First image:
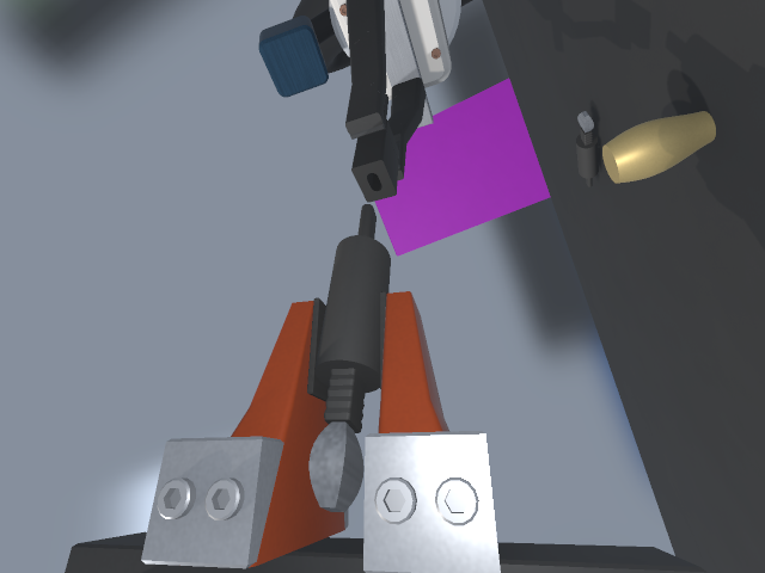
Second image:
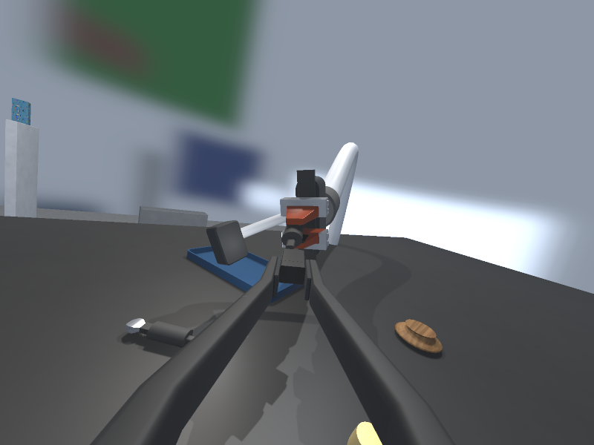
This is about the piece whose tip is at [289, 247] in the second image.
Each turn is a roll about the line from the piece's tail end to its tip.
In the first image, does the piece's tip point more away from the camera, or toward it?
Away
